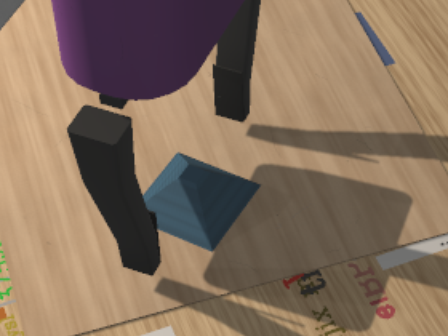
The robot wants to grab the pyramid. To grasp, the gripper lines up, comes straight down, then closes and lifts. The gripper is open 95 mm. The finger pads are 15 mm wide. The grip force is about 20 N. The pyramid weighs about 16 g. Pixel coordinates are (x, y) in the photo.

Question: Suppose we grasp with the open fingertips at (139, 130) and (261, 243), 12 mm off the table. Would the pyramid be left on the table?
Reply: Yes
